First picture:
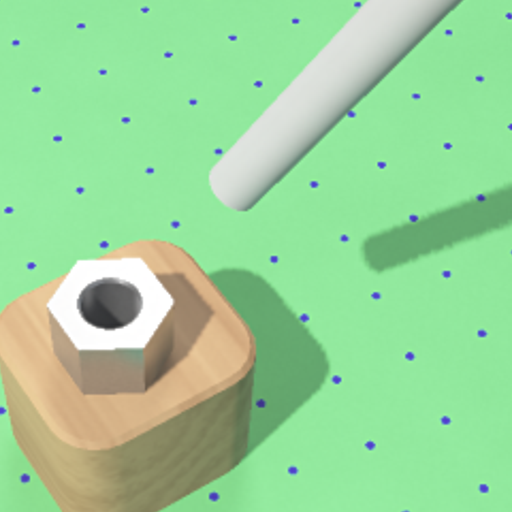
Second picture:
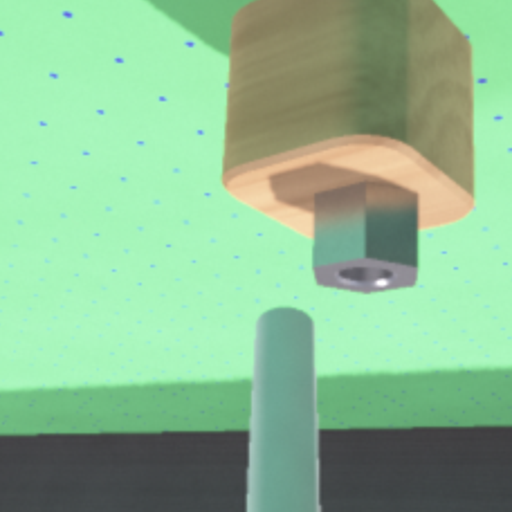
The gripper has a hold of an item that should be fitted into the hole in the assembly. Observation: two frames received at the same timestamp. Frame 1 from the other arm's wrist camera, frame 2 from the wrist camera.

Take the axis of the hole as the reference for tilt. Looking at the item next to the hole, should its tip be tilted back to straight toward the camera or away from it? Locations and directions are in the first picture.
Its tip should be tilted back toward the camera.
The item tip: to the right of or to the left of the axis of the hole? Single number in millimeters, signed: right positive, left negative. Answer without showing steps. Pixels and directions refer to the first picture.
19
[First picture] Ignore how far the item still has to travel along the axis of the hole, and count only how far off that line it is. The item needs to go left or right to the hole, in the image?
Left
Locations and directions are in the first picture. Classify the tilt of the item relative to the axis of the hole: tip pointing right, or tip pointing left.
Left
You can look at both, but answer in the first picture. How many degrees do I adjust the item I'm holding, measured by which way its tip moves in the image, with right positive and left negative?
29°
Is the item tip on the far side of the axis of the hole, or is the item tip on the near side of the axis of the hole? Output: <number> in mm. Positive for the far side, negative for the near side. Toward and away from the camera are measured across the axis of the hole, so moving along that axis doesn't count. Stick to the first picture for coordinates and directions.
11
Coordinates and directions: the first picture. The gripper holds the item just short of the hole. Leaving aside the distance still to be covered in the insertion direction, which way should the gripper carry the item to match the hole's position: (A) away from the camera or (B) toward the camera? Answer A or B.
B
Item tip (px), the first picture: (233, 186)
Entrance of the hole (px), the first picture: (110, 303)
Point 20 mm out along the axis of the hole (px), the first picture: (104, 218)
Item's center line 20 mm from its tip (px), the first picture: (308, 109)
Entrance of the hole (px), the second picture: (365, 277)
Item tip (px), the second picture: (284, 327)
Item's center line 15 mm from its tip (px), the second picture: (284, 411)
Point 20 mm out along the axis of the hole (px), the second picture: (363, 397)
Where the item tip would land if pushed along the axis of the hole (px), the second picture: (288, 235)
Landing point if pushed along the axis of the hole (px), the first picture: (230, 245)
